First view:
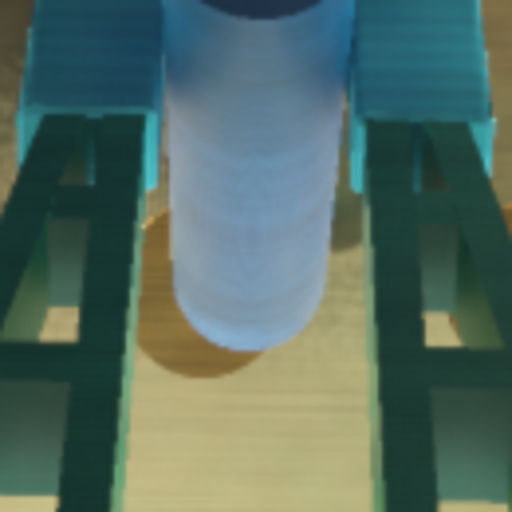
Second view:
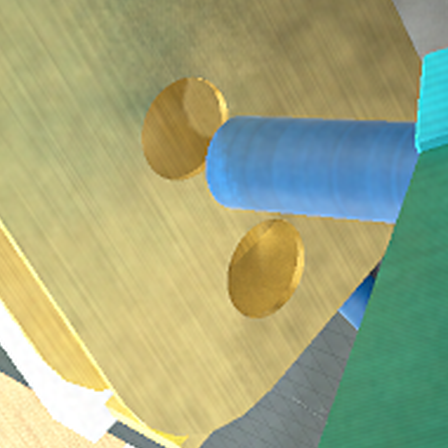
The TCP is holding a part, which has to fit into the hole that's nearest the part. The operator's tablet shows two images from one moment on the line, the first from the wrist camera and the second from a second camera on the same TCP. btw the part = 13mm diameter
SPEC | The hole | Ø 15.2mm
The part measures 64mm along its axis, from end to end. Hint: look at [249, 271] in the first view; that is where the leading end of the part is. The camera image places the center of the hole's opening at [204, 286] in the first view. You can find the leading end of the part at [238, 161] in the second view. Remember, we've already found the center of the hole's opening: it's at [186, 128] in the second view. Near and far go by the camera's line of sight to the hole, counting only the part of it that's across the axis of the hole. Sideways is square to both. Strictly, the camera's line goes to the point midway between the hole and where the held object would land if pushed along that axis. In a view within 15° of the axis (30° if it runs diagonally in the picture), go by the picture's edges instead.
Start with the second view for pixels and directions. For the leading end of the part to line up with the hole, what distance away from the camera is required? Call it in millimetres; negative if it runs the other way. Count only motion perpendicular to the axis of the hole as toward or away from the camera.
-3
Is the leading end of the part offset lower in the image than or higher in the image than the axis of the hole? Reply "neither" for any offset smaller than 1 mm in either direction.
lower
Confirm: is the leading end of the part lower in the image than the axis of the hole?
yes
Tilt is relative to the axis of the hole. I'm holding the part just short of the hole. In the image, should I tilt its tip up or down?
Up
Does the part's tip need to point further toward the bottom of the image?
No
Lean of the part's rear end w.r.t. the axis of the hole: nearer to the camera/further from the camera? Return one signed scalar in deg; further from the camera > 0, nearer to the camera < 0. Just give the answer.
+7
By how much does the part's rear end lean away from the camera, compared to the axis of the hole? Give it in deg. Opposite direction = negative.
+7
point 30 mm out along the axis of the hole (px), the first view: [198, 230]
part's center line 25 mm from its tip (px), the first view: [253, 158]
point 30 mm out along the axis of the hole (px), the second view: [316, 164]
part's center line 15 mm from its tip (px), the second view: [317, 166]
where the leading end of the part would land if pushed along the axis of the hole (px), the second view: [196, 149]
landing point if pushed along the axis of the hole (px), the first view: [249, 289]
